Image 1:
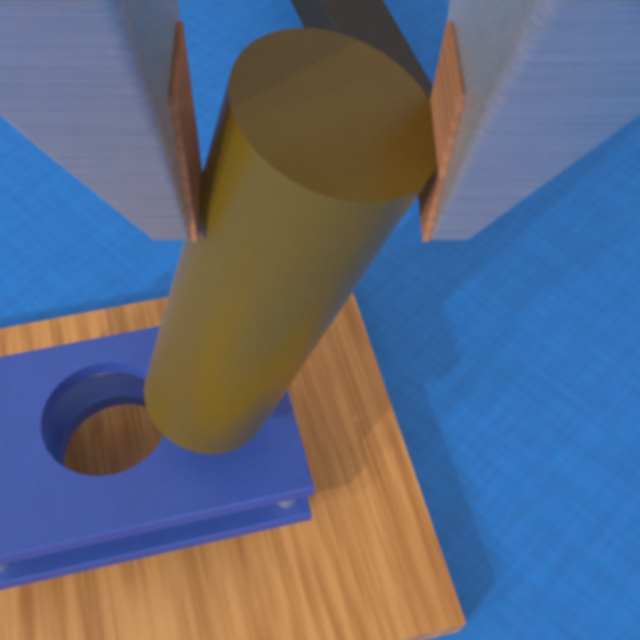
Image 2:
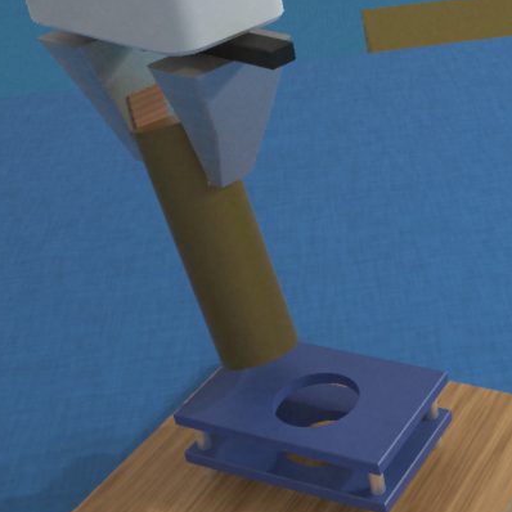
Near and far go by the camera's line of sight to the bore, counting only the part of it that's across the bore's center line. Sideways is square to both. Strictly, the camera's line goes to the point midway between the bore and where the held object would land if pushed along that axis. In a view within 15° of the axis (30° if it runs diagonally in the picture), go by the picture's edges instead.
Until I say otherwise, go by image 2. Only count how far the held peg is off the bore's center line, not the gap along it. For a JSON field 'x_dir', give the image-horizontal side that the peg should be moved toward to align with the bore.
right
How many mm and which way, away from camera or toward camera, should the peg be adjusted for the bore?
20.7 mm toward the camera.
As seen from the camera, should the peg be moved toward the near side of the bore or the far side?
near
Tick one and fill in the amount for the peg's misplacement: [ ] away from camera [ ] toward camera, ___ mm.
Away from camera, 20.7 mm
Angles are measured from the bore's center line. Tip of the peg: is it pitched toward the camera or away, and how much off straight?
Toward, 15°
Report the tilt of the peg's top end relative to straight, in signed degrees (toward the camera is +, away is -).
-15°
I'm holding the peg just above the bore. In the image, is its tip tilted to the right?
Yes
